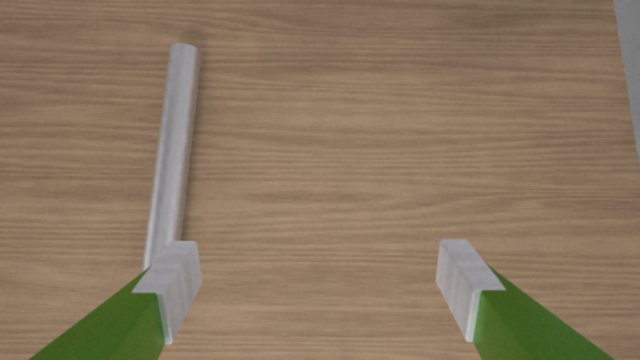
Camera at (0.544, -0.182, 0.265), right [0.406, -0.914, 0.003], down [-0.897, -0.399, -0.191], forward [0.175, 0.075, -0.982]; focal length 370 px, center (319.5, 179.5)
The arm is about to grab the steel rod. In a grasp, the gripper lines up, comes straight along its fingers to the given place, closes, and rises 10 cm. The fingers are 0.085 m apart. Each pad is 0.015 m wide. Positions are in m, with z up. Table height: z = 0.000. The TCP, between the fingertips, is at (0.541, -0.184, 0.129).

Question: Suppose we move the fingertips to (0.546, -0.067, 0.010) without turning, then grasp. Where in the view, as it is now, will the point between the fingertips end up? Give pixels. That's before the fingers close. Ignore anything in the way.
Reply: (169, 182)

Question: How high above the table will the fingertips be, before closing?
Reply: 0.010 m

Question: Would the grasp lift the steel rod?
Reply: Yes.

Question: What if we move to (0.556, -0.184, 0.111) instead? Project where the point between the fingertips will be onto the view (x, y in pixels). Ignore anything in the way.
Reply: (333, 228)

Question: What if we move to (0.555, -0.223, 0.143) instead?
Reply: (448, 274)

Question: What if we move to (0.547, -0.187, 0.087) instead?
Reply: (330, 250)

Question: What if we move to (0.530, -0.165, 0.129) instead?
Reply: (257, 271)
